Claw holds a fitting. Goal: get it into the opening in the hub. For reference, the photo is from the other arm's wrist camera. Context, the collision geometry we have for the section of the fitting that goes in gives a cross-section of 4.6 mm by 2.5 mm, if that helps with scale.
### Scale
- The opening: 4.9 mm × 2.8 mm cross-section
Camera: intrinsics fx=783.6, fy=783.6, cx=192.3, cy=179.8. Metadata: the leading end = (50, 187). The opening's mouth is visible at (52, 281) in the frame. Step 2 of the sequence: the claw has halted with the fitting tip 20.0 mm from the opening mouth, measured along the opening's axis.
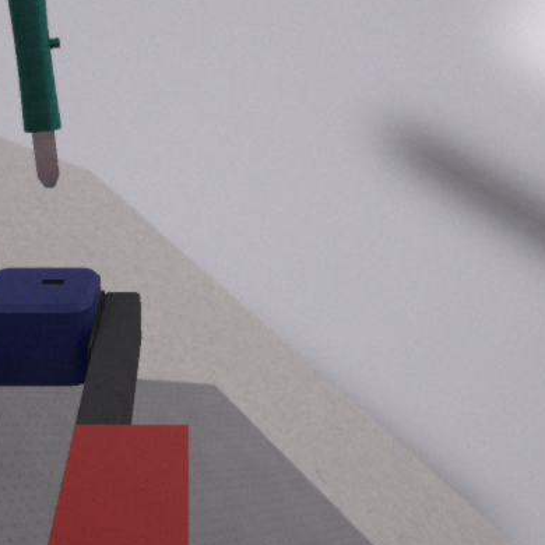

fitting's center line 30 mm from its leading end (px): (32, 46)
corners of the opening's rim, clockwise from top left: (42, 279), (65, 279), (63, 284), (40, 284)
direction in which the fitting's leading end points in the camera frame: [0.06, 0.95, 0.30]
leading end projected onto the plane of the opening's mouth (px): (54, 275)
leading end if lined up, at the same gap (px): (48, 192)
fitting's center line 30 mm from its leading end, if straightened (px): (43, 44)
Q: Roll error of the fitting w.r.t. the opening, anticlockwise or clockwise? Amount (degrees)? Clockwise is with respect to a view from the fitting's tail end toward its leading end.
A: Can't tell exactly from this view: probably between 4° clockwise and 26° anticlockwise. I'd look again from closer, or from another side.
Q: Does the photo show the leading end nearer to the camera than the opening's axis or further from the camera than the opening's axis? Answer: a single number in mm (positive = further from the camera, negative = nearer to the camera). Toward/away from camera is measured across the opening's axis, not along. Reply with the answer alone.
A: 4.0
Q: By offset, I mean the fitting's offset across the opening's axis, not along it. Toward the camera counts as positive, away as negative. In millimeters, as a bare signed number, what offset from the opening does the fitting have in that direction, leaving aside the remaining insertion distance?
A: -4.0
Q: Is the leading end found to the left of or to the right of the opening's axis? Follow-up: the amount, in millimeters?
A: right, 0.3 mm
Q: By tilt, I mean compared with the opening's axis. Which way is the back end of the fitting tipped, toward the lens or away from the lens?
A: Toward the lens
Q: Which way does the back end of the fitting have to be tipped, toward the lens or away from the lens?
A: Away from the lens
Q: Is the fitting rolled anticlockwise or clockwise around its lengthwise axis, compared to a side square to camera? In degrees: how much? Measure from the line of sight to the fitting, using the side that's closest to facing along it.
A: Unclear from this view: somewhere between 25° clockwise and 5° anticlockwise. I'd look again from closer, or from another side.
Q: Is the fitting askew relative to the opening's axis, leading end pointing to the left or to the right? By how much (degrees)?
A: right, 4°
